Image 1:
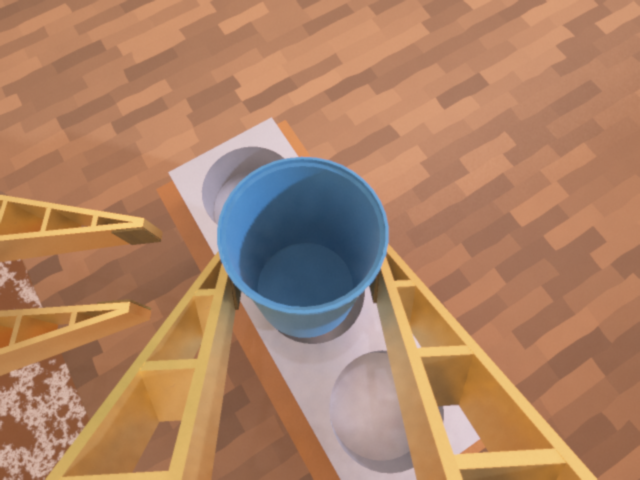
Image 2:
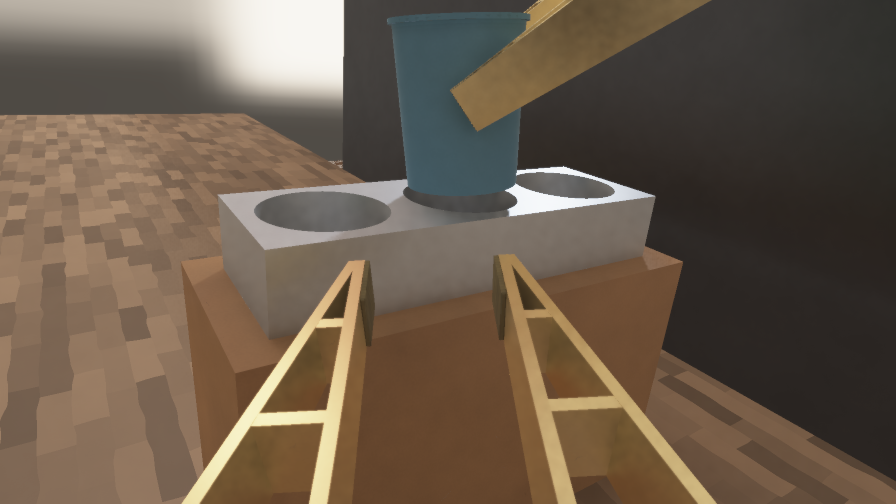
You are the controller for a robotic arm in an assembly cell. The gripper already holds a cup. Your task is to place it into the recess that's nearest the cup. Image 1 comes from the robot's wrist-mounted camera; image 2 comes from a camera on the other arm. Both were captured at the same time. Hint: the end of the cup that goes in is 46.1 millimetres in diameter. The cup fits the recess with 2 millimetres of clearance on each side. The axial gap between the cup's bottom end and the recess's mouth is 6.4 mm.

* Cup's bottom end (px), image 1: [305, 287]
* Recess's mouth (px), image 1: [312, 290]
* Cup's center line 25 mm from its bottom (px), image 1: [304, 269]
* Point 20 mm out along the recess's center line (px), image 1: [311, 281]
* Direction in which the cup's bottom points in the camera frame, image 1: [-0.01, 0.40, 0.92]
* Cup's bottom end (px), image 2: [461, 182]
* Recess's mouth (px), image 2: [460, 195]
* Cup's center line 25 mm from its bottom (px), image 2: [460, 122]
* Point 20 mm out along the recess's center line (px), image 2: [464, 149]
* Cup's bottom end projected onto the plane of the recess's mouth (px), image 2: [460, 197]
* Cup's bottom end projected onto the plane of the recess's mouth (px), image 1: [305, 290]

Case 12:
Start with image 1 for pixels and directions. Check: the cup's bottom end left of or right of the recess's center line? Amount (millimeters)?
3.1 mm left

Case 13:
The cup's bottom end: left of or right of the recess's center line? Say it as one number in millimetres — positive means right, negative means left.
-3.1

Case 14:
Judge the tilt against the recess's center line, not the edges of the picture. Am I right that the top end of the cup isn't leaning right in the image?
No

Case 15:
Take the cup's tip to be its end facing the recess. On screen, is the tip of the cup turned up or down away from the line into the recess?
down

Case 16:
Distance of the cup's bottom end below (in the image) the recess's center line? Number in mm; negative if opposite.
-0.1
